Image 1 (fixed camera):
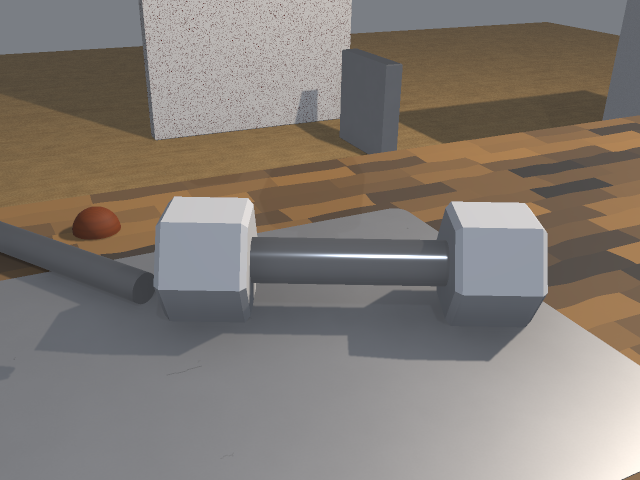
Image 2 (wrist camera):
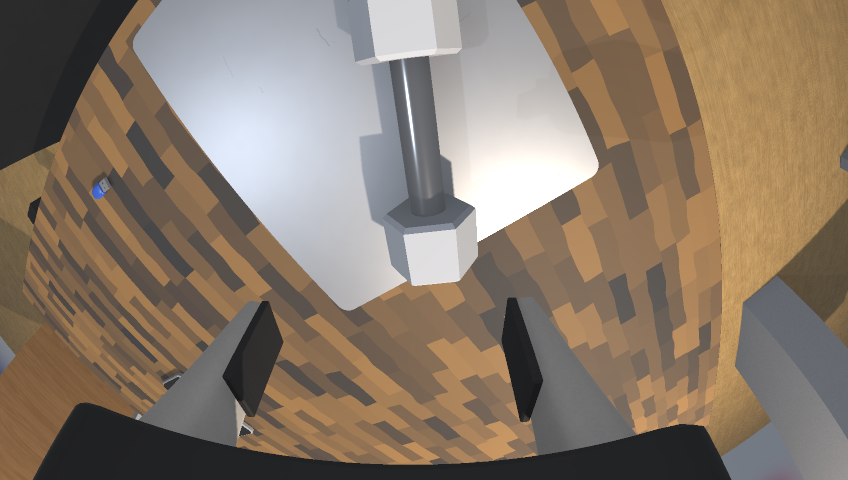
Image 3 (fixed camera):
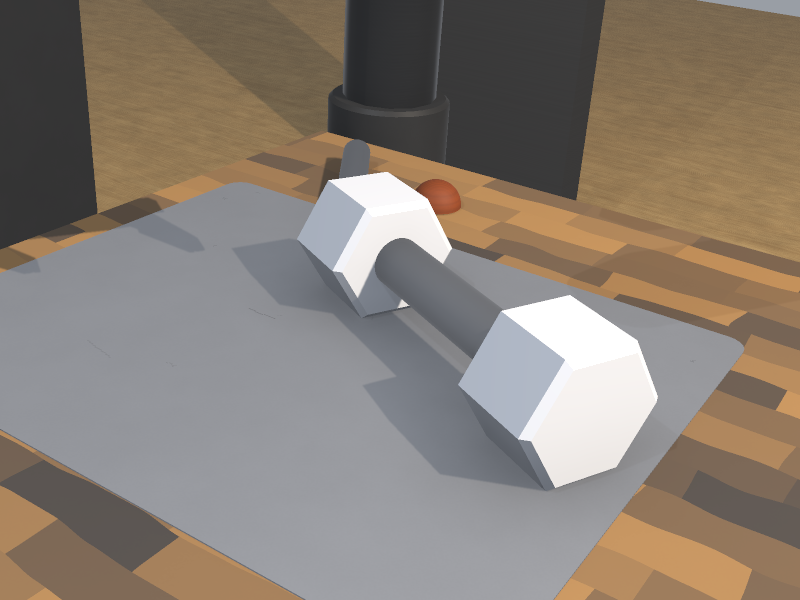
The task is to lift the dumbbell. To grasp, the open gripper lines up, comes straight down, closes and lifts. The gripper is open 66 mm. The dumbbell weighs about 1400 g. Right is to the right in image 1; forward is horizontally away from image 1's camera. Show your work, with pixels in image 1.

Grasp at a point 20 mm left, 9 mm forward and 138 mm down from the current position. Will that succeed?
Open fingertips: (344, 281) and (351, 223)
Their height above the table: 35 mm
Way in: clear.
The fingers overlap it by 5 mm from their tips.
They meet a corner or a slope.
That's too steep for friction to hold.
Answer: No
